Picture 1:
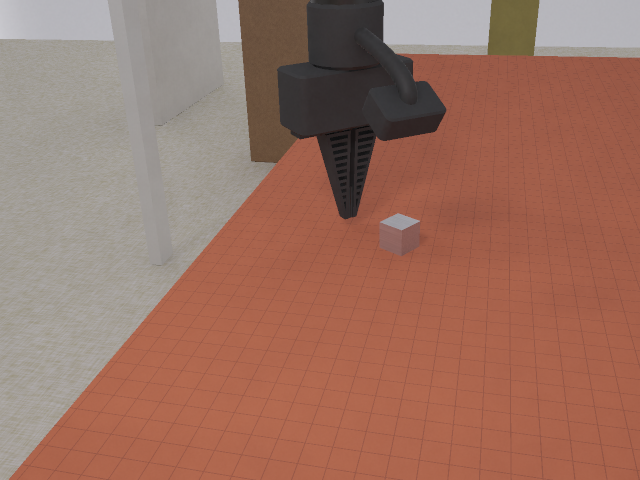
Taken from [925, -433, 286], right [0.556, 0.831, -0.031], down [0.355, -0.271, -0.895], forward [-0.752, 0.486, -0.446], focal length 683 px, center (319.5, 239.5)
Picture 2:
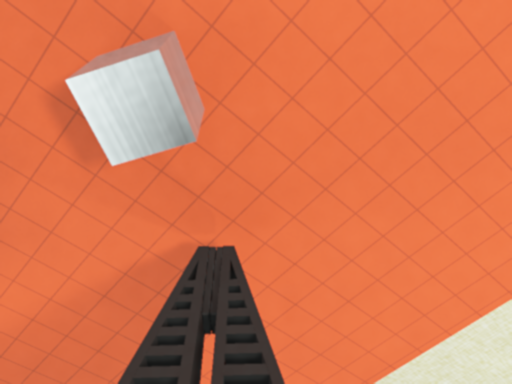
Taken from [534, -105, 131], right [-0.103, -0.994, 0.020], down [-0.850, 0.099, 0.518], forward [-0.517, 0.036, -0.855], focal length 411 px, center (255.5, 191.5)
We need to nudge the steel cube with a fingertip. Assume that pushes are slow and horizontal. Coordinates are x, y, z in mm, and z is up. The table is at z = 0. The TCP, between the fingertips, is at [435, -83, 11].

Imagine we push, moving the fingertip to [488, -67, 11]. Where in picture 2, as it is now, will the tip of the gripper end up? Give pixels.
[140, 128]

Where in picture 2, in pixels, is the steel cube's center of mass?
[144, 96]

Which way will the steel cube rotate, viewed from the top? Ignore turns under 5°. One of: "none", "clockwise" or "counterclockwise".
clockwise

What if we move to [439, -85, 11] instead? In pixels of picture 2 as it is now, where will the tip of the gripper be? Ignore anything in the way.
[223, 247]

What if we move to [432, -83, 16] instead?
[217, 271]
